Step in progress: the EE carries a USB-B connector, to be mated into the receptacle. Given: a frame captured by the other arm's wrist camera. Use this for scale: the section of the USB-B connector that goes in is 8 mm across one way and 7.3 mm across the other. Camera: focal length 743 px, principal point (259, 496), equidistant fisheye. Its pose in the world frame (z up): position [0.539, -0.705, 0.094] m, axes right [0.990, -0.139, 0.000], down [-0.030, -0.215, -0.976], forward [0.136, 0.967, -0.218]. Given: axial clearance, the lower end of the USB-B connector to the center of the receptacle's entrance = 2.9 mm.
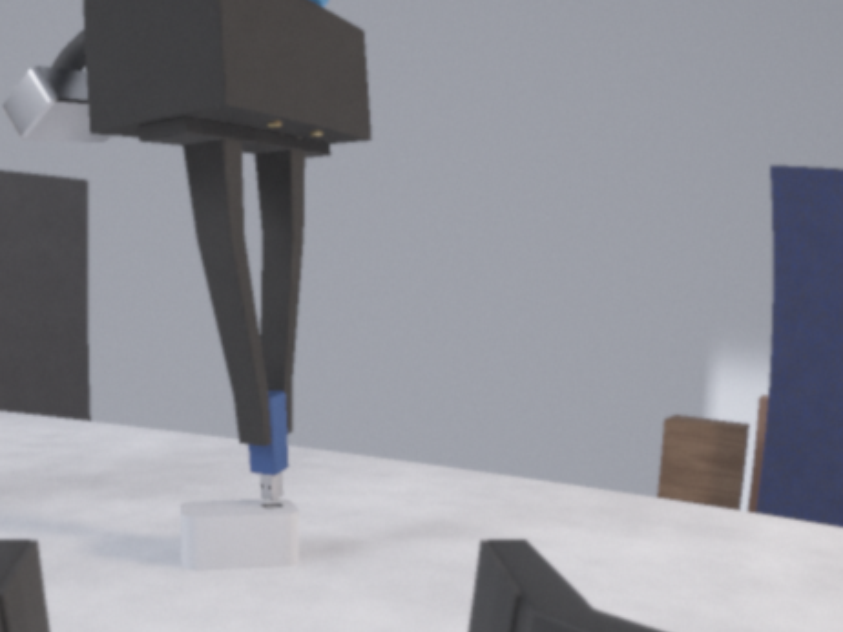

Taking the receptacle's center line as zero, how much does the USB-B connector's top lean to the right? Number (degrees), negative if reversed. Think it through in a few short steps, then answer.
Tip at (271, 497)
20 mm back along its center line: (268, 451)
If it were straight, that would be at (271, 450)
The difference has a component of 2.8 px to the left
At about 2.39 px/mm, that's 2.8 / 2.39 = 1.2 mm
Its top leans asin(1.2 / 20) = 3° that way, so its tip points to the right
=> -3

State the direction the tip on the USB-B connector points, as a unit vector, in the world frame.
[0.08, 0.11, -0.99]

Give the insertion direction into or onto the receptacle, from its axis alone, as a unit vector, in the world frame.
[0.00, 0.00, -1.00]

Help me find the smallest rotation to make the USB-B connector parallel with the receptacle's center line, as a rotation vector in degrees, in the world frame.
[-7, 4, 0]

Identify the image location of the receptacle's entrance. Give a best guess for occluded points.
(272, 505)

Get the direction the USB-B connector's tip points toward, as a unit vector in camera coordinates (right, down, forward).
[0.06, 0.94, 0.34]

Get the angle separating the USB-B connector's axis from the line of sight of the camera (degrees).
70°

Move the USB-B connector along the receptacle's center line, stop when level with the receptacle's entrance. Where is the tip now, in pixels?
(271, 503)
